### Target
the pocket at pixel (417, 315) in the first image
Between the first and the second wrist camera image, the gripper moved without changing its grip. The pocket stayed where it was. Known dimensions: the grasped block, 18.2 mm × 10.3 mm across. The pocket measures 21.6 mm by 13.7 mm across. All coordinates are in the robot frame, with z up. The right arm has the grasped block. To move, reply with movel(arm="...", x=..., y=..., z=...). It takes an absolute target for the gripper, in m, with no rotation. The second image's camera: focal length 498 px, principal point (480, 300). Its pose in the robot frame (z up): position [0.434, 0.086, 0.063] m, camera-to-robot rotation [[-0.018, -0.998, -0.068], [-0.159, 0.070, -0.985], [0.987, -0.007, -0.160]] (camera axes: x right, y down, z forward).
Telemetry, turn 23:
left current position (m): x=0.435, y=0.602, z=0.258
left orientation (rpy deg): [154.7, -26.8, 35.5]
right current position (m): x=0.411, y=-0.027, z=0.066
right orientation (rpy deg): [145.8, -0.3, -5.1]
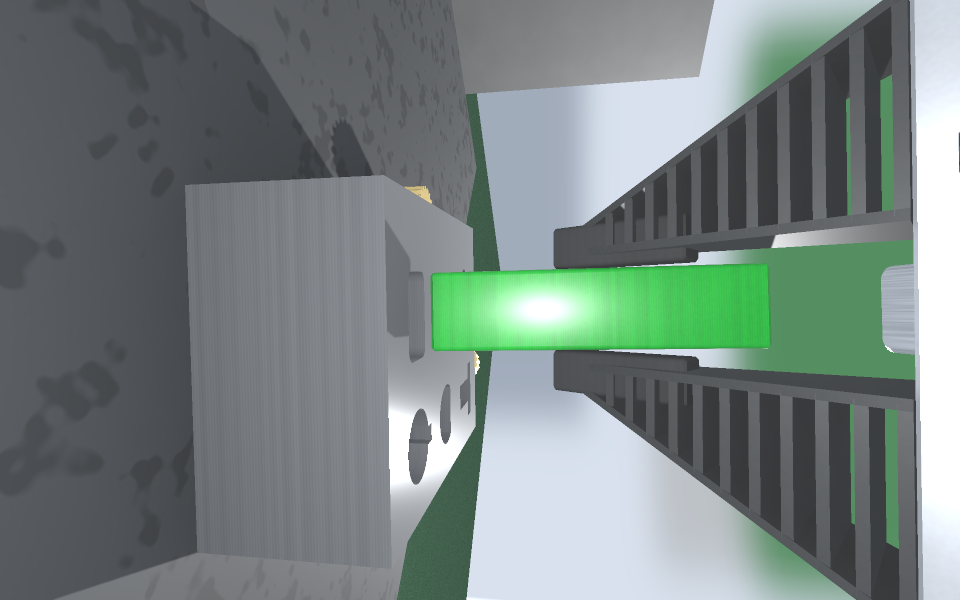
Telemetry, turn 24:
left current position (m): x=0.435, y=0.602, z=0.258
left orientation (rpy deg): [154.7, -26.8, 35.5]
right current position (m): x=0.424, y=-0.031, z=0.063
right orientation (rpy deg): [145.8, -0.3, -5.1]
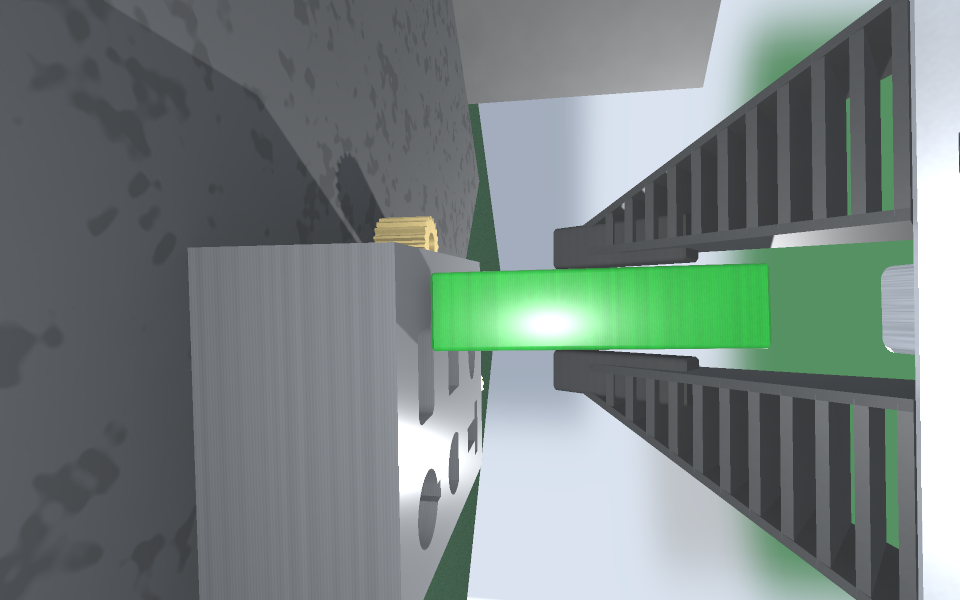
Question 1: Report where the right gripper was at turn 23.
x=0.411, y=-0.027, z=0.066

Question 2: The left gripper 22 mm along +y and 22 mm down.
movel(arm="left", x=0.435, y=0.624, z=0.236)
